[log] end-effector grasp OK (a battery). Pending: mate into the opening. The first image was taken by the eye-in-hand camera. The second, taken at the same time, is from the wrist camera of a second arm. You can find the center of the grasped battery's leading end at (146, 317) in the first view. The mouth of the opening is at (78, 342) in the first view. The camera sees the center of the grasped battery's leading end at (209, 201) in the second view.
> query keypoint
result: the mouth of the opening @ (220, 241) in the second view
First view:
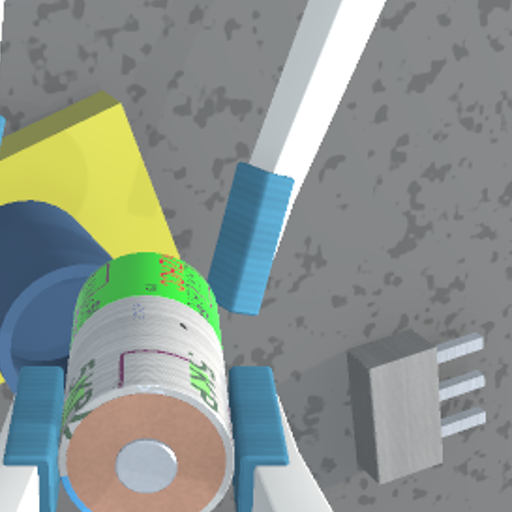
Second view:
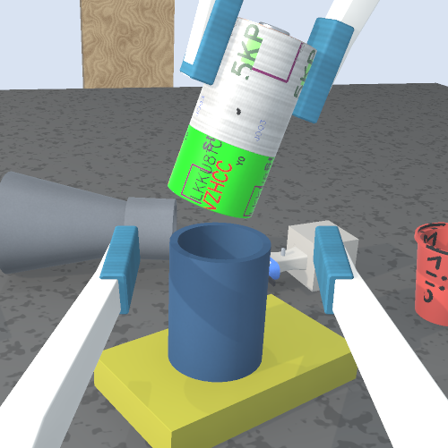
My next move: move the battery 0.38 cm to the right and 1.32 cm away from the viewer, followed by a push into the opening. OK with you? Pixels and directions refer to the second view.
No. Tilt the battery's tail end 18 deg to the left and 8 deg toward the viewer, pivoting on its tip. Then make that move, and push it straight in.

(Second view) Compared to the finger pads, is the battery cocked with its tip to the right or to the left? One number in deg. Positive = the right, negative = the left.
0
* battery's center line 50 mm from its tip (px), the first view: (146, 463)
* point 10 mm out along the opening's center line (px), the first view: (94, 362)
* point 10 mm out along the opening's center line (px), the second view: (221, 212)
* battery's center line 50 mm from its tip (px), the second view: (273, 32)
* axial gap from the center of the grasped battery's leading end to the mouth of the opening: 1.84 cm
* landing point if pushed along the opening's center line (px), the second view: (207, 258)
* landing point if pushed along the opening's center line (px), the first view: (114, 283)
